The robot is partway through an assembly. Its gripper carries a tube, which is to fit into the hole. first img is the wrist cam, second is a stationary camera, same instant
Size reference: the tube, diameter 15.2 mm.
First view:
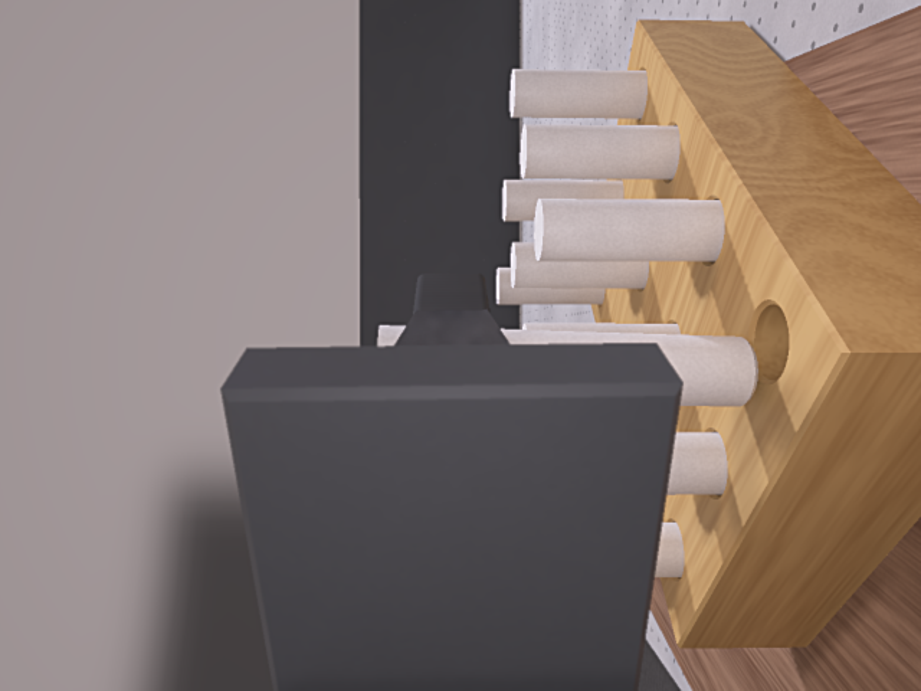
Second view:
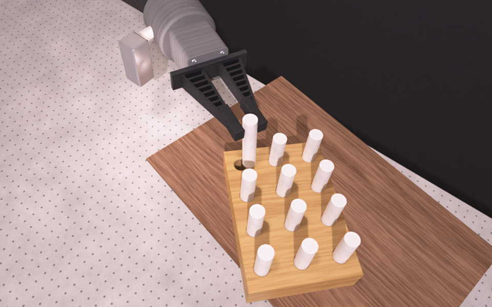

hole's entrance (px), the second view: (240, 164)
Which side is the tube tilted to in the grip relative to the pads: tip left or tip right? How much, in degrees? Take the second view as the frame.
4 deg right
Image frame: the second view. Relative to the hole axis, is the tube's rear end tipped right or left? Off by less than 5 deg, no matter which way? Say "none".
none
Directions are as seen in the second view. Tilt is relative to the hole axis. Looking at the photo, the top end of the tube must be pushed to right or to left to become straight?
right
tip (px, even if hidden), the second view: (249, 162)
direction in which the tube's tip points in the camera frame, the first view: [1.00, 0.03, 0.07]
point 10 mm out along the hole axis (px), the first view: (719, 342)
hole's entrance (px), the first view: (767, 342)
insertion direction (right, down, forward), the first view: [1.00, 0.00, 0.03]
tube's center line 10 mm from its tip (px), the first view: (696, 370)
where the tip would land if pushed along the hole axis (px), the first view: (752, 371)
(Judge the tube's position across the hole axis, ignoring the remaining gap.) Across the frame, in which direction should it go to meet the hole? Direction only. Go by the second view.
left
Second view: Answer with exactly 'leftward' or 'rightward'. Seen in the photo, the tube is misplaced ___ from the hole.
rightward
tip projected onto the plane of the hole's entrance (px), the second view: (248, 163)
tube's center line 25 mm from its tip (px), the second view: (249, 150)
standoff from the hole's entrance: 2.2 mm
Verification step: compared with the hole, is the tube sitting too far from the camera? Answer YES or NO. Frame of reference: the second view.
YES
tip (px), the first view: (741, 371)
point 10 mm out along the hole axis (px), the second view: (241, 159)
